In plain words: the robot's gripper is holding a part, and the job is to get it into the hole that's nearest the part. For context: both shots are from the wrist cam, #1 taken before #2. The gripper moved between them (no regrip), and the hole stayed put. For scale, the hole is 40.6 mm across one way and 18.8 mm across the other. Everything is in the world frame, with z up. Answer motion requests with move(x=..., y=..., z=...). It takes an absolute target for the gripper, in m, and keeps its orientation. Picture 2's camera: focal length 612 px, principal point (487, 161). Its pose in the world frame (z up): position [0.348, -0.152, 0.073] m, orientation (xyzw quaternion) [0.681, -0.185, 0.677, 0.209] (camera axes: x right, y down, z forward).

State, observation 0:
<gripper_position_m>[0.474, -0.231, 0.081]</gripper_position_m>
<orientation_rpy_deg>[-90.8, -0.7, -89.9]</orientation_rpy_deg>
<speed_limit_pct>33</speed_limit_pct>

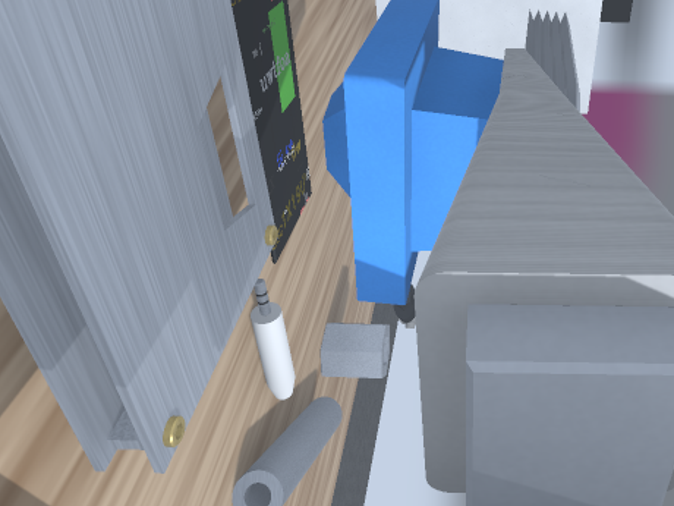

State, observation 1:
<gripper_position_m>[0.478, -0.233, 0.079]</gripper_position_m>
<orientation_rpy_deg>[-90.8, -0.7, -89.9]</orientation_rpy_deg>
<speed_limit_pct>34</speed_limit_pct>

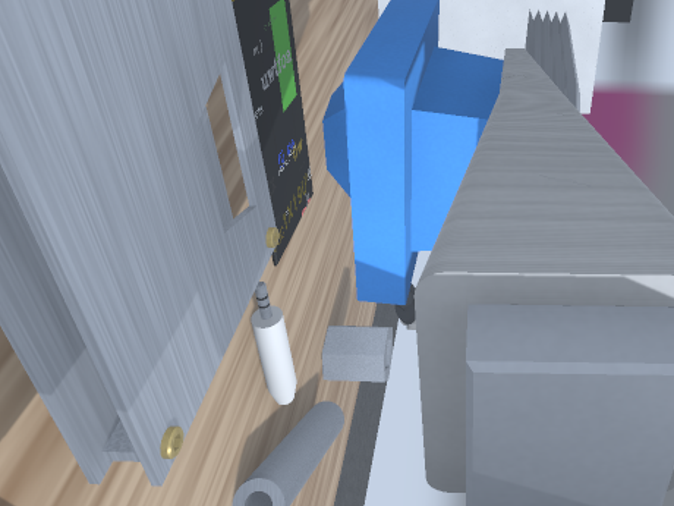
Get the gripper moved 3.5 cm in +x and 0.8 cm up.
move(x=0.513, y=-0.233, z=0.087)

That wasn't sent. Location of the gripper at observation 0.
[0.474, -0.231, 0.081]

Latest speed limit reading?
34%
